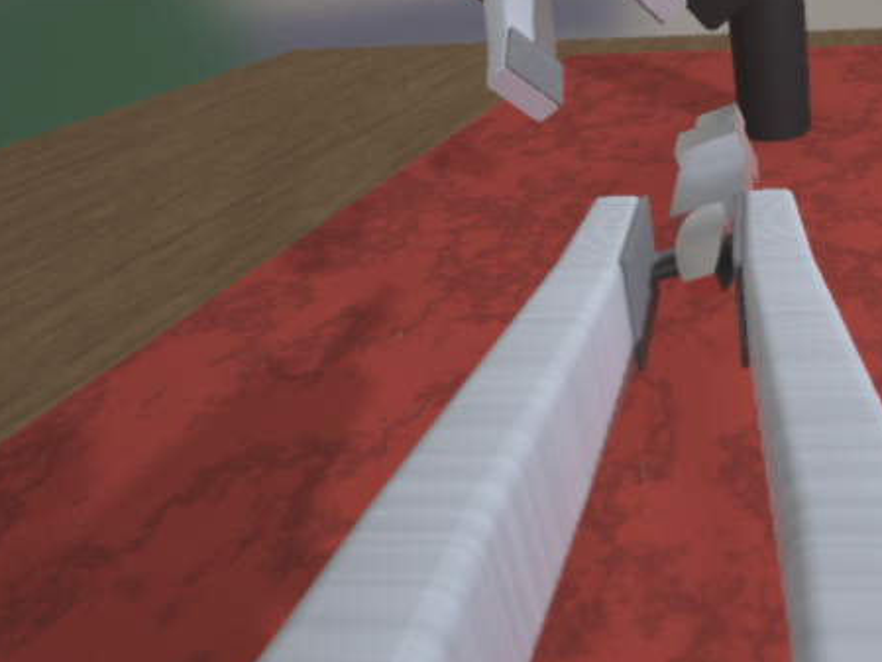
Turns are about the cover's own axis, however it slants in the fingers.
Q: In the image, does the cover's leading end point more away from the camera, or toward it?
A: Away

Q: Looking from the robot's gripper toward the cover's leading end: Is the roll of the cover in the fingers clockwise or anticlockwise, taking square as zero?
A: Anticlockwise
